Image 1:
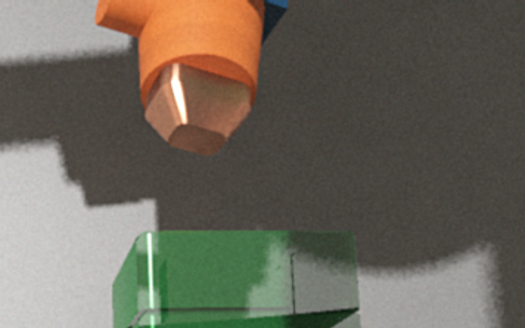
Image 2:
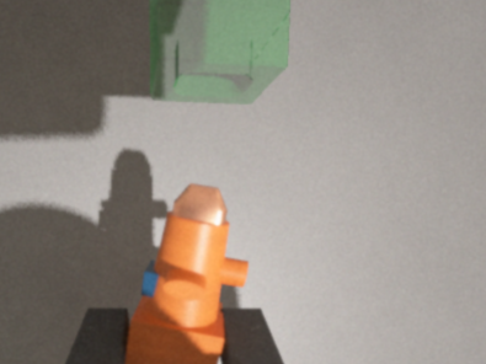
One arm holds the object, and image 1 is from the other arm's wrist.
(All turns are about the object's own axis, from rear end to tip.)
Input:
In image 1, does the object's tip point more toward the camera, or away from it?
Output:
Toward

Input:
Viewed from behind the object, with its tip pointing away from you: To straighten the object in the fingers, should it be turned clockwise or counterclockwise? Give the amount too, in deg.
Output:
Clockwise, 6 deg

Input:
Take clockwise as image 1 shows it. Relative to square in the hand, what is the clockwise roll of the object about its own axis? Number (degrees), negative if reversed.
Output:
6

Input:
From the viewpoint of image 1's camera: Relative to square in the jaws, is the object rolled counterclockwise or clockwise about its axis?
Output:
Clockwise

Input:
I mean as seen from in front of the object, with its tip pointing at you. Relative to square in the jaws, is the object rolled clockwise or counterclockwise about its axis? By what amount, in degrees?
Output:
Clockwise, 6 deg
